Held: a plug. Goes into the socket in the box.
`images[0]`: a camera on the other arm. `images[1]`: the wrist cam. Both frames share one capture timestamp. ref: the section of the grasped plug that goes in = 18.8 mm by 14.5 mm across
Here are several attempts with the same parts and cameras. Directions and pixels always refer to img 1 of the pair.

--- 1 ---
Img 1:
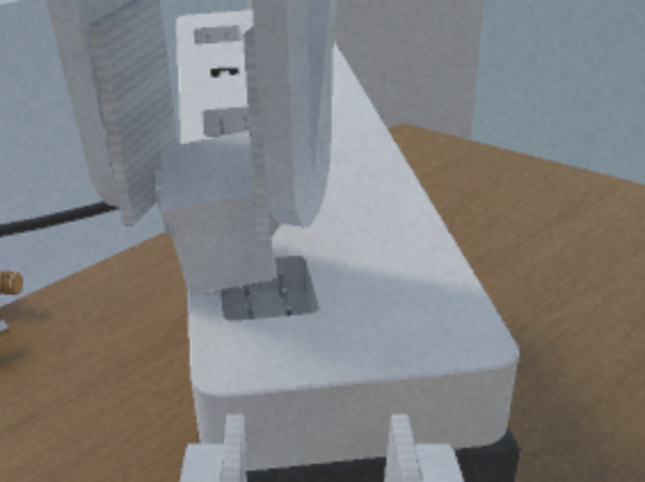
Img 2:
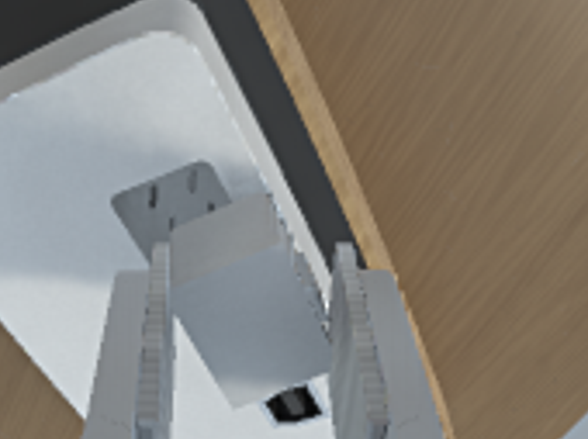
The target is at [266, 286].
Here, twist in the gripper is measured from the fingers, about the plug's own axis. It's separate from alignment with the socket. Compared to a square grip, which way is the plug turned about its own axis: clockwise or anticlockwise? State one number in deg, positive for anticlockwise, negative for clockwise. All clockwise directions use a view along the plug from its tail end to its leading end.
24
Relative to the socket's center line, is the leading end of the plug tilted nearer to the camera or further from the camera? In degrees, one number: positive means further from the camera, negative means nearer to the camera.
5
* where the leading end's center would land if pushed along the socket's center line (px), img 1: [231, 270]
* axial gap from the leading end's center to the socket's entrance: 2.6 mm

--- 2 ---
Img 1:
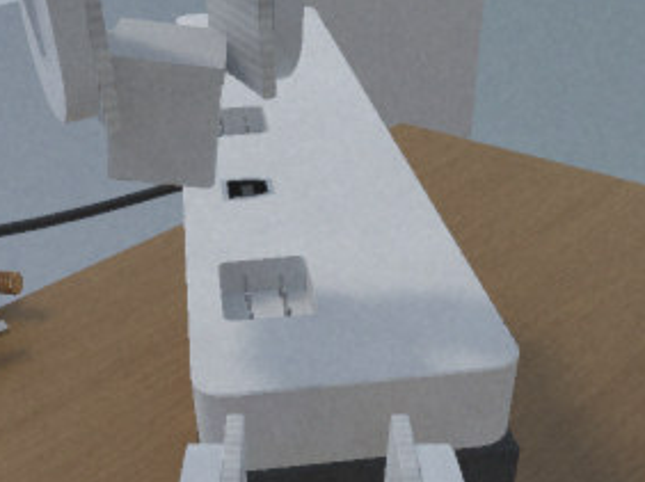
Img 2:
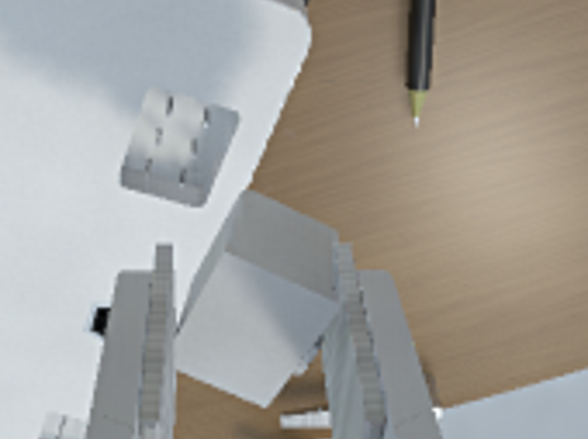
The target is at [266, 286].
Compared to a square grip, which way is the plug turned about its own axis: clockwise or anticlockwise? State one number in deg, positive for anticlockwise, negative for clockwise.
-23
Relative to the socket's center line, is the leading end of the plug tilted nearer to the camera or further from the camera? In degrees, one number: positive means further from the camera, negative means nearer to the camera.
-1
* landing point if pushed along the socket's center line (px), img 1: [184, 296]
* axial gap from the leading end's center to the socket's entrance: 22.3 mm

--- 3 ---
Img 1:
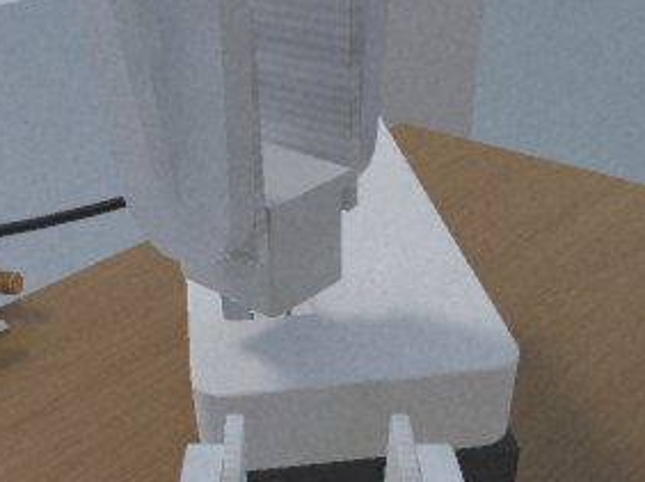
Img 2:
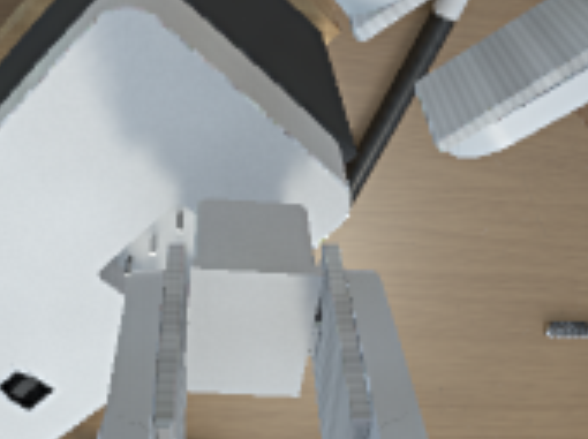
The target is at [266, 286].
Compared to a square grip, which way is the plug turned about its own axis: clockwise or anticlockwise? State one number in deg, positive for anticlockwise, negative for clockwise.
-4
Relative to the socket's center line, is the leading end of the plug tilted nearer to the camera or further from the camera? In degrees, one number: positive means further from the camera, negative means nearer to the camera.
0
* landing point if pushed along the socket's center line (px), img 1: [265, 334]
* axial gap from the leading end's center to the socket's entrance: 9.5 mm

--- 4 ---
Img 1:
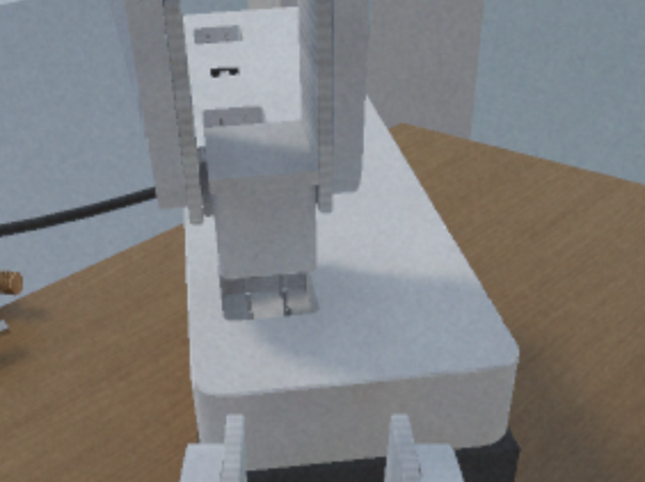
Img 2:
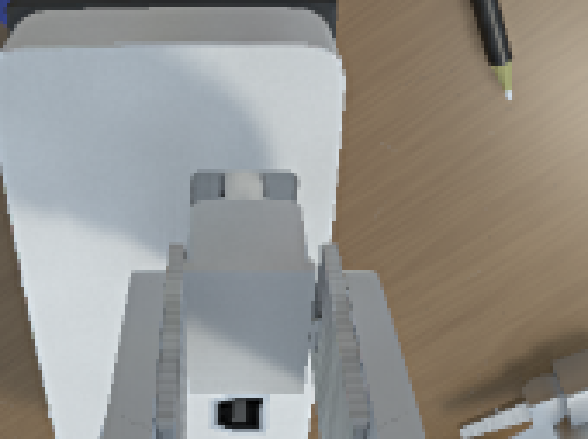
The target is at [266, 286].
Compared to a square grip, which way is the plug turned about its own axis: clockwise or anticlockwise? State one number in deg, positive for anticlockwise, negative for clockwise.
0
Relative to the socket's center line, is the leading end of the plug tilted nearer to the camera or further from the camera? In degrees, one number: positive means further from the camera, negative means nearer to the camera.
0
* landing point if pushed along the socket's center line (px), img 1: [266, 286]
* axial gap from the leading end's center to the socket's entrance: 6.8 mm

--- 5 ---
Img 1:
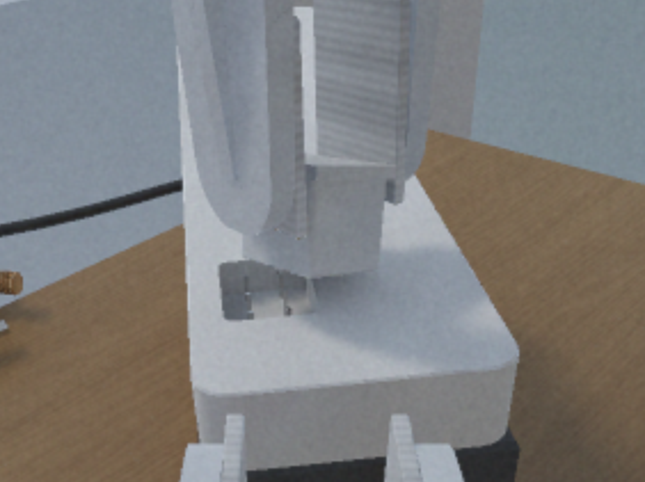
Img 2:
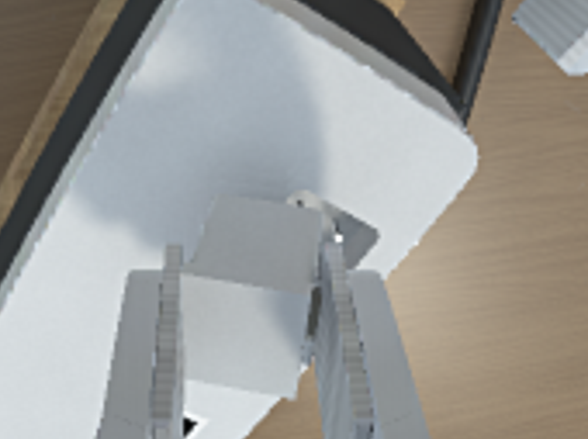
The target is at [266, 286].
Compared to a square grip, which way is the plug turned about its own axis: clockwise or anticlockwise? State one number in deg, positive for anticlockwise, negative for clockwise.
-1
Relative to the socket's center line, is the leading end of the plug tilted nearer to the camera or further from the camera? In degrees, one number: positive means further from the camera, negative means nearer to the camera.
-17
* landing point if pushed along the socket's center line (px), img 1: [309, 283]
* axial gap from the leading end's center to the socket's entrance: 3.5 mm

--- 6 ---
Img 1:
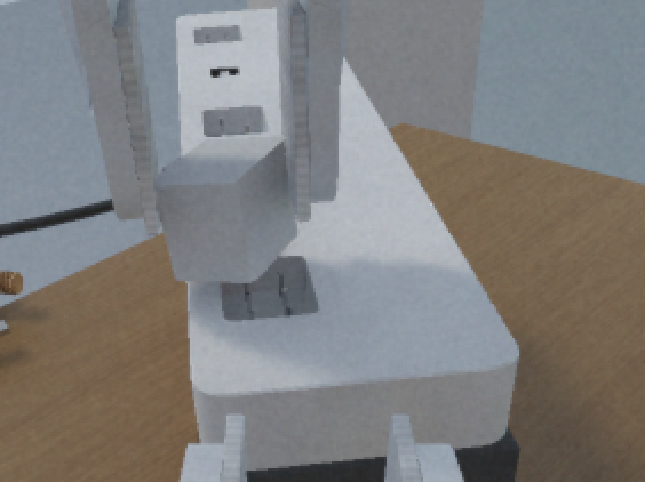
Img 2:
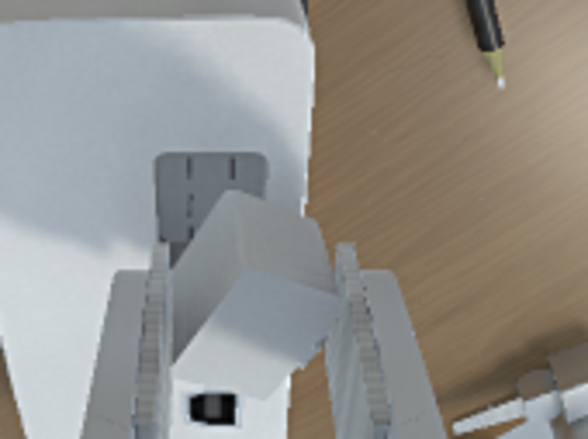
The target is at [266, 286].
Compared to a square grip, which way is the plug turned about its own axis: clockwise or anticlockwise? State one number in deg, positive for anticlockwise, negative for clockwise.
-29
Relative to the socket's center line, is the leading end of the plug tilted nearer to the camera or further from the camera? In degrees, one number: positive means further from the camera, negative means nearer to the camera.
-5
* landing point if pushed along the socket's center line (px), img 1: [240, 277]
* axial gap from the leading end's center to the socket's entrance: 3.7 mm
